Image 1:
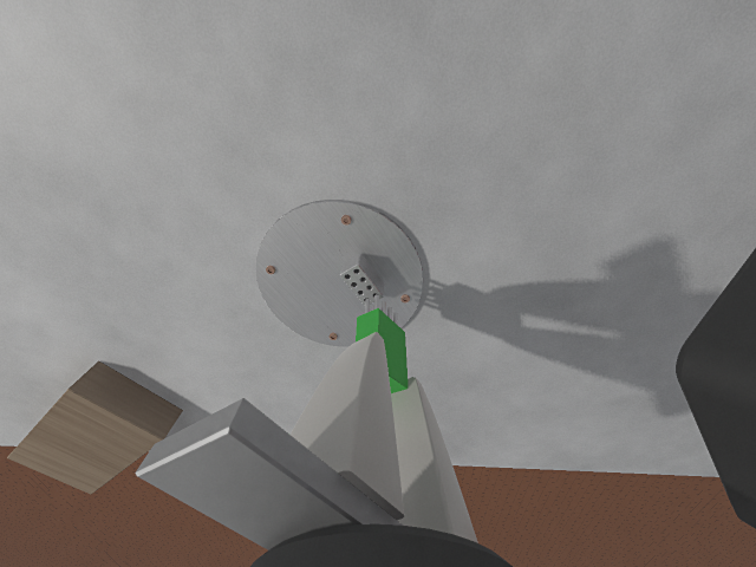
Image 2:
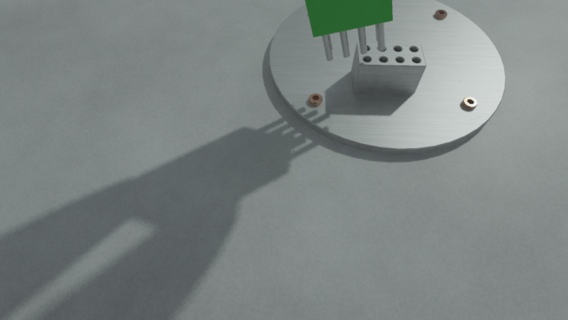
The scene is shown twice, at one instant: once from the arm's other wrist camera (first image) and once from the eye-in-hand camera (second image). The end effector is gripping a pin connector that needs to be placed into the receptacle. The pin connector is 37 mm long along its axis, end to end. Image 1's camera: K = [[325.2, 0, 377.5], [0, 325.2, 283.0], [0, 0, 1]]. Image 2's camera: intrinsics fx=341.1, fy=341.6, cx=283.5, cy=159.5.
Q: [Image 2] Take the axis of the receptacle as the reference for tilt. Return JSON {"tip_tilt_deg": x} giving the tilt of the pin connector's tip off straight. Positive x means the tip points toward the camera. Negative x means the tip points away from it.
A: {"tip_tilt_deg": 4}
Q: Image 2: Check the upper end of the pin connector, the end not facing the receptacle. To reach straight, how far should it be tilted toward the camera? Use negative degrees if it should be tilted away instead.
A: 4°
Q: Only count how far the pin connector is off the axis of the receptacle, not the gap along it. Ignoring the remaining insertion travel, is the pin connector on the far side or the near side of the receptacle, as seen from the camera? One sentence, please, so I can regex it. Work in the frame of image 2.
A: It is on the near side.
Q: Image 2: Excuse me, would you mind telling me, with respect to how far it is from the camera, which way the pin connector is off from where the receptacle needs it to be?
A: Too near the camera
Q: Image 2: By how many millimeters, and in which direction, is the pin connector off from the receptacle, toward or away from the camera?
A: 6.1 mm toward the camera
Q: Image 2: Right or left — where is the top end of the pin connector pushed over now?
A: It is pushed over to the left.
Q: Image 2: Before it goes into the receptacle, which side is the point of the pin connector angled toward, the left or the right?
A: It's angled toward the right.
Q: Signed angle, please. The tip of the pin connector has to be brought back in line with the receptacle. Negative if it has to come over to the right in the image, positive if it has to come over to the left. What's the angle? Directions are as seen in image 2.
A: 16°
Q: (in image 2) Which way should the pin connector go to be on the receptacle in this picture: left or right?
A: right
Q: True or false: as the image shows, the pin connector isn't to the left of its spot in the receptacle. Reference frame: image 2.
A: False
